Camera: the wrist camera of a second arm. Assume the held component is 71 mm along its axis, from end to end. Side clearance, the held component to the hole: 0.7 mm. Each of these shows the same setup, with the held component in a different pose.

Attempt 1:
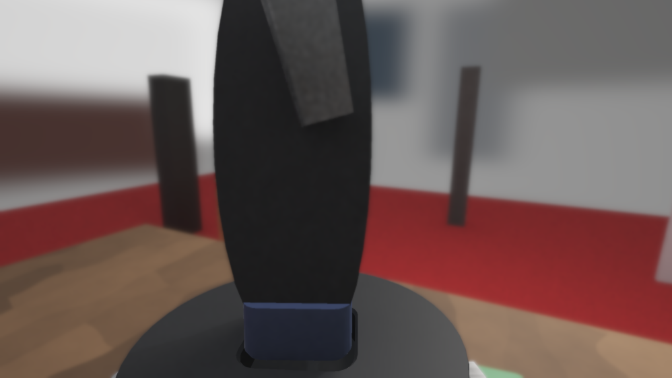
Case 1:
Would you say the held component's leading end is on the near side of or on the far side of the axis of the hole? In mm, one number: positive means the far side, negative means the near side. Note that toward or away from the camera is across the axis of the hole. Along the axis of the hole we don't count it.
0.4
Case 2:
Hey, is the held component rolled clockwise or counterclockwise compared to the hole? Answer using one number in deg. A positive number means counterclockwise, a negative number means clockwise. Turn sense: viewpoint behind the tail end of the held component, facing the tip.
2
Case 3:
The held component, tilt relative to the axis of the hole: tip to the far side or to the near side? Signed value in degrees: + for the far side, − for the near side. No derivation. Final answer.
0
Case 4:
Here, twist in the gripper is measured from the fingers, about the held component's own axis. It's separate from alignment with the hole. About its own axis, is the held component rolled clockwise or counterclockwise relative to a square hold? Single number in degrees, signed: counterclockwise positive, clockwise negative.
-15
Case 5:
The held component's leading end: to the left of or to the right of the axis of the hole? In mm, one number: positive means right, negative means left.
0.0
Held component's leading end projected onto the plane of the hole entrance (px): (303, 329)
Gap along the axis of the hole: 0.1 mm

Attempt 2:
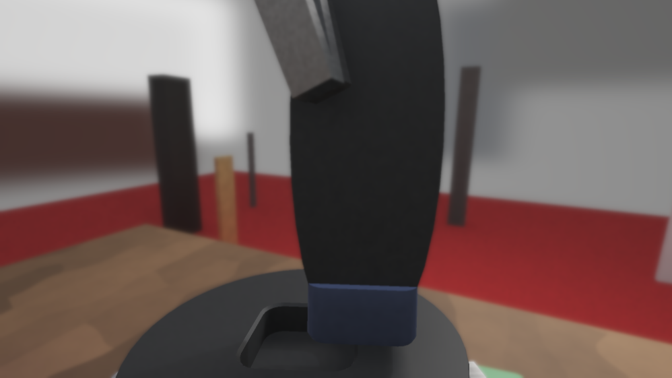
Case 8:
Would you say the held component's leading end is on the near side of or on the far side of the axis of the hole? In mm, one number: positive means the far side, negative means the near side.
-1.1
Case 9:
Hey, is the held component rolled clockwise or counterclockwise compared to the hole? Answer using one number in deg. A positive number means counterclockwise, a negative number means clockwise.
0
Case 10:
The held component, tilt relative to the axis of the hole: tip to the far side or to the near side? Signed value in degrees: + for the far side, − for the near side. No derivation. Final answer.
-4
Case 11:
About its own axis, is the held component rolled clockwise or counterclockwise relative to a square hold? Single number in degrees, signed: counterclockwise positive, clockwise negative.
30
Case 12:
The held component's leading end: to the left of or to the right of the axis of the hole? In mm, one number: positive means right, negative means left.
12.1
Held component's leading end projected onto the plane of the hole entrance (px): (360, 333)
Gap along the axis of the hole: 3.3 mm

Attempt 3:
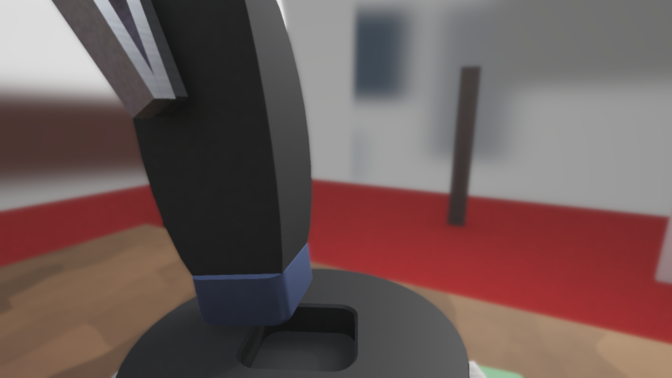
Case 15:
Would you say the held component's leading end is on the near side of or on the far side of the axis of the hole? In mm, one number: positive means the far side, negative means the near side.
8.2
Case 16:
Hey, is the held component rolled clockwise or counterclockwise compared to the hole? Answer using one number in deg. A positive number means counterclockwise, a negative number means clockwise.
-8
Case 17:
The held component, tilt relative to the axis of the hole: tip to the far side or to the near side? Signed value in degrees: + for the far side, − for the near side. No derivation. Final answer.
1
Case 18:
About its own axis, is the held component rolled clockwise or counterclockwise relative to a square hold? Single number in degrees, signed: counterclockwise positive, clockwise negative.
19
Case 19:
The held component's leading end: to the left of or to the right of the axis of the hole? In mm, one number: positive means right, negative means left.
-8.9
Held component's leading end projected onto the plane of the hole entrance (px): (262, 314)
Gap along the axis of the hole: 3.8 mm

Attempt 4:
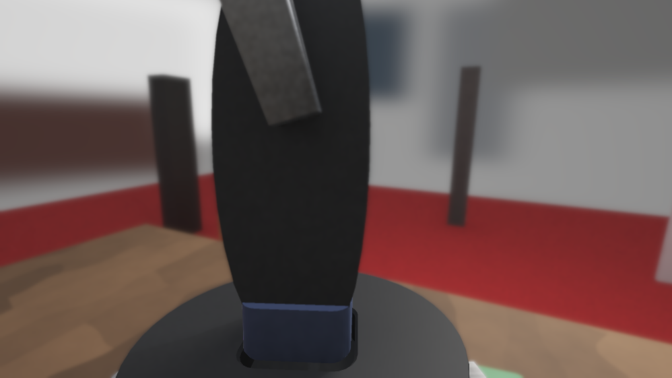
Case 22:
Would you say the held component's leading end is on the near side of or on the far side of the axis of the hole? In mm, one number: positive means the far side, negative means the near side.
0.0
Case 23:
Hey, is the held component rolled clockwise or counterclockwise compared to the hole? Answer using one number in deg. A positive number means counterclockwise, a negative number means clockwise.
0
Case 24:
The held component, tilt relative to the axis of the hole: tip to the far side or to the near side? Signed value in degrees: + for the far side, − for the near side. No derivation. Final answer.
0
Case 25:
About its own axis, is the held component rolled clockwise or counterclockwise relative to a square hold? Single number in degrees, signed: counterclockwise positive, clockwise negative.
0
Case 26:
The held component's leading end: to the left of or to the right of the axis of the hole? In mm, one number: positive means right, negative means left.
0.0
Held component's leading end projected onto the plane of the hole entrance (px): (303, 330)
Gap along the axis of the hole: 0.1 mm

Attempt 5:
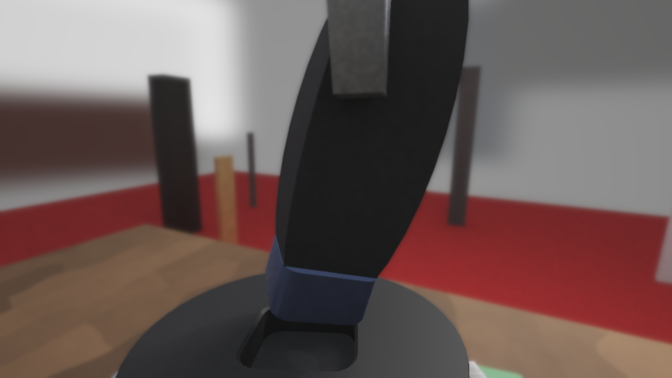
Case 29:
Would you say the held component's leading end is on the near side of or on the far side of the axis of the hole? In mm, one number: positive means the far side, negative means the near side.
5.0
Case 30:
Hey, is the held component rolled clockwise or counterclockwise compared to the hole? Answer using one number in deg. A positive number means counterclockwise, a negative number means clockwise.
21
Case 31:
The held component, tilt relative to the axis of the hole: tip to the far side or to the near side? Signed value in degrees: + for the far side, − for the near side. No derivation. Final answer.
3
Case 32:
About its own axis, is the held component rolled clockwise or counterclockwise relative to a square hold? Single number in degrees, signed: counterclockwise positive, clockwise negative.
31
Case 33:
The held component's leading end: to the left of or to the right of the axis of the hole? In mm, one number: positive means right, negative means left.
1.5
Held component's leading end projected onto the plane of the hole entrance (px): (310, 317)
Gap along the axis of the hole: 5.2 mm

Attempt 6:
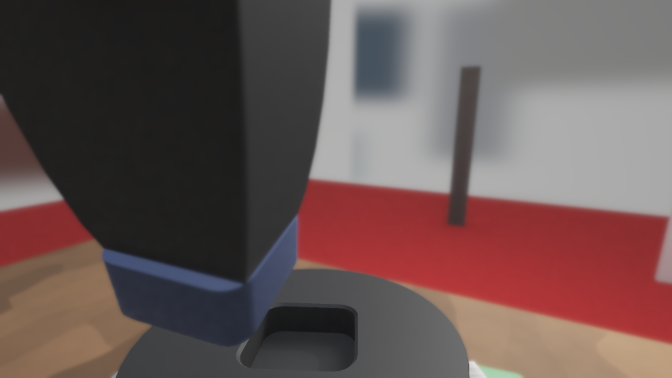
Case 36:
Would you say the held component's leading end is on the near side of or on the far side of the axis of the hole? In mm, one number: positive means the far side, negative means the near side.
-10.8
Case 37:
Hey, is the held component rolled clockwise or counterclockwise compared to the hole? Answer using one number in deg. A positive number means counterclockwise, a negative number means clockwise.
-10
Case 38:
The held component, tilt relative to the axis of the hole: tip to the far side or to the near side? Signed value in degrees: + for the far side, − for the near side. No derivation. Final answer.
20
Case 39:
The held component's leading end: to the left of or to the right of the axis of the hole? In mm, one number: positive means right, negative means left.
-14.6
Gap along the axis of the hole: 17.3 mm

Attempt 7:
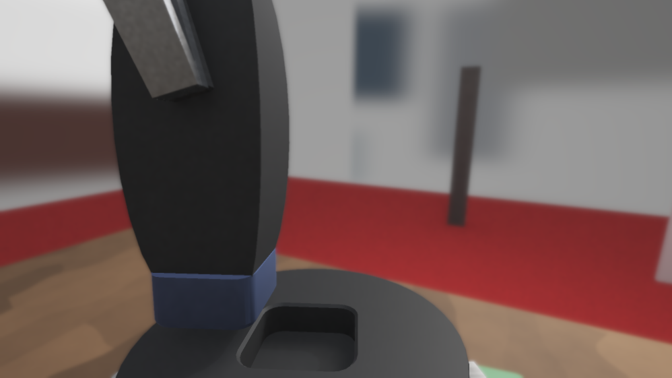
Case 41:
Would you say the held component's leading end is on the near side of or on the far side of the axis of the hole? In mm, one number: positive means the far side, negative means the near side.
8.2
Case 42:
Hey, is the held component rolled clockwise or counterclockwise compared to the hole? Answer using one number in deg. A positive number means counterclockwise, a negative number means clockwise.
0
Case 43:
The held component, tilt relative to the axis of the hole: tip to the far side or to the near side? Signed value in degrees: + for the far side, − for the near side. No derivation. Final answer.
0
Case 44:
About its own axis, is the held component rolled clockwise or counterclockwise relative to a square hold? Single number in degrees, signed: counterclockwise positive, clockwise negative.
0
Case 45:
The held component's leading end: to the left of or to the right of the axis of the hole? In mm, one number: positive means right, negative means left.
-16.9
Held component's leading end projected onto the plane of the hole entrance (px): (223, 321)
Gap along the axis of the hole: 4.3 mm
